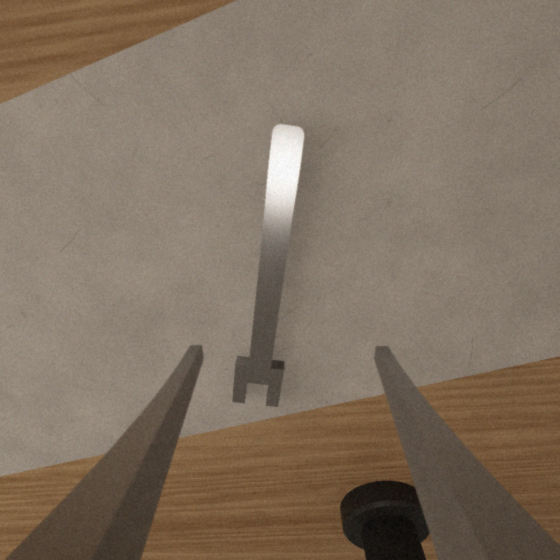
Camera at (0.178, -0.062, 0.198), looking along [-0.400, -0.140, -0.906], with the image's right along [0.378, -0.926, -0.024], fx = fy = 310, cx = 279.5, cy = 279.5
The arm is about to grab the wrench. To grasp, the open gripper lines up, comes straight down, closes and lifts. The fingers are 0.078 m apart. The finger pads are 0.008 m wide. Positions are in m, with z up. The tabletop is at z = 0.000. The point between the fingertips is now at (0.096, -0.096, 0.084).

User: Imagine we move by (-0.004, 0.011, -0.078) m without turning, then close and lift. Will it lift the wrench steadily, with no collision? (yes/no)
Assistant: yes
